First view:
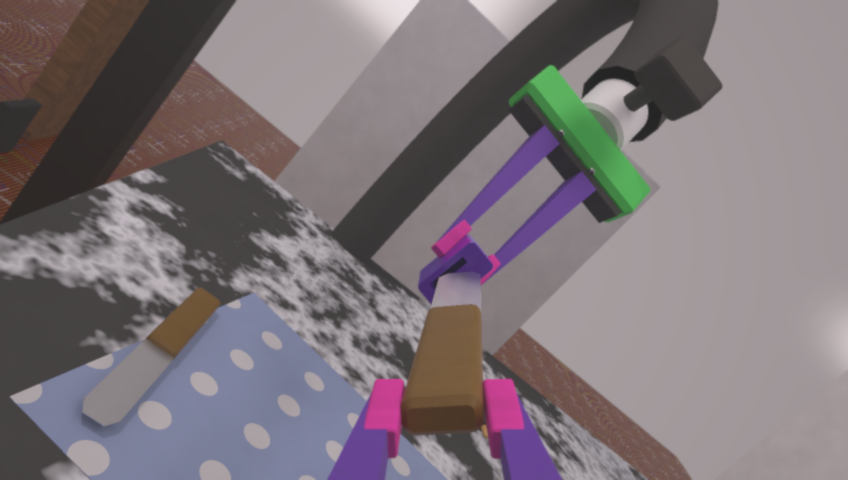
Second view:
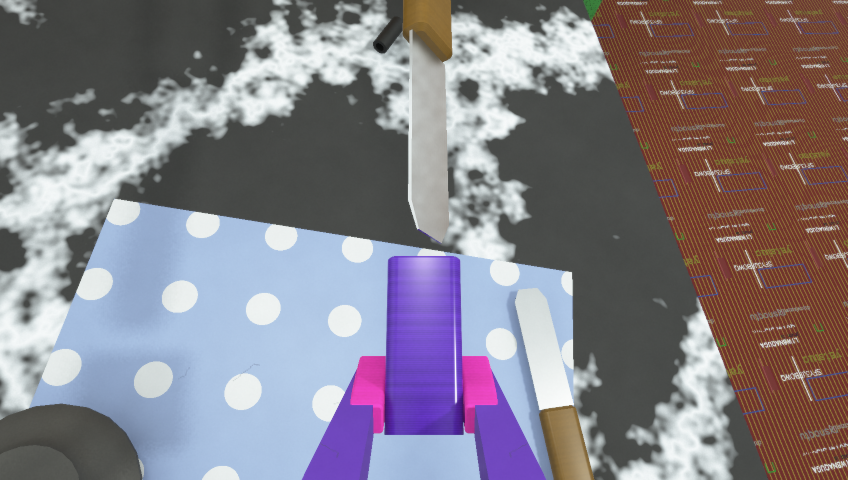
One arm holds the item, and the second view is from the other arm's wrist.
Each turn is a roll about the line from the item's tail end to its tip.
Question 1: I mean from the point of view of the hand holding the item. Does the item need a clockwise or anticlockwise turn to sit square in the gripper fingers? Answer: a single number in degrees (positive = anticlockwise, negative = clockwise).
-6
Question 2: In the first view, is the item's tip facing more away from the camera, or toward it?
away
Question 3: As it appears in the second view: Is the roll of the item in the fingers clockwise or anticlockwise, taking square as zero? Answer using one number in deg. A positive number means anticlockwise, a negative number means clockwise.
-6
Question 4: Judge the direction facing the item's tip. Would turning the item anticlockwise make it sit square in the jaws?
yes
